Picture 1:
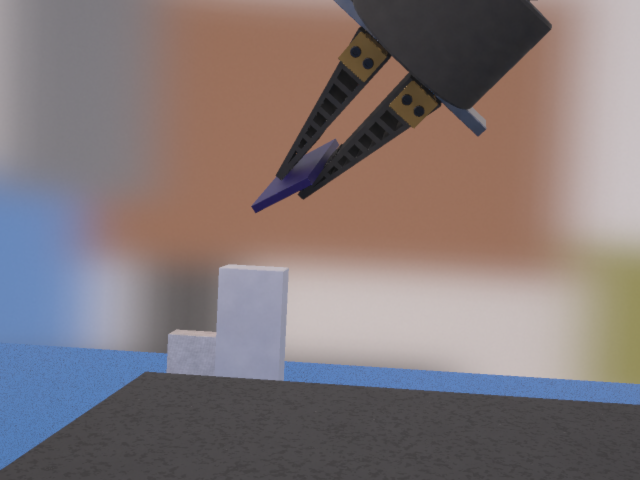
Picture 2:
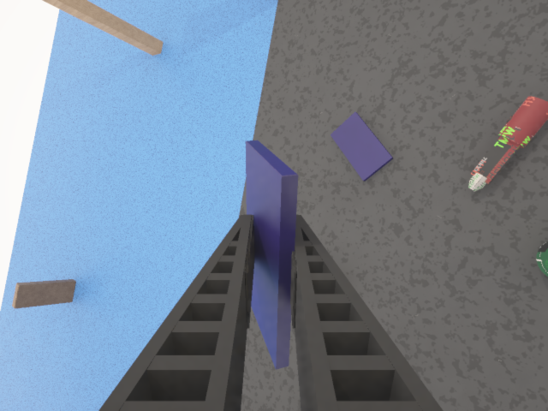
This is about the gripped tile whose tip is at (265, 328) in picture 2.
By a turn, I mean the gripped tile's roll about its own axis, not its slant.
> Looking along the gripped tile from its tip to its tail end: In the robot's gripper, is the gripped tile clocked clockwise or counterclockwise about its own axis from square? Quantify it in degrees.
Clockwise, 18°
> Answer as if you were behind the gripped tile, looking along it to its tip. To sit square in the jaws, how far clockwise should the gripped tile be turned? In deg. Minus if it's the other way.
18
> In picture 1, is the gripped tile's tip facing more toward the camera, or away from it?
Toward
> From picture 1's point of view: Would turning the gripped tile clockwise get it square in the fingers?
No
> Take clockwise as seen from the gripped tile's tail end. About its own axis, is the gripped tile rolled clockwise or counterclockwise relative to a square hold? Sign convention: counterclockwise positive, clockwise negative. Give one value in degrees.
18
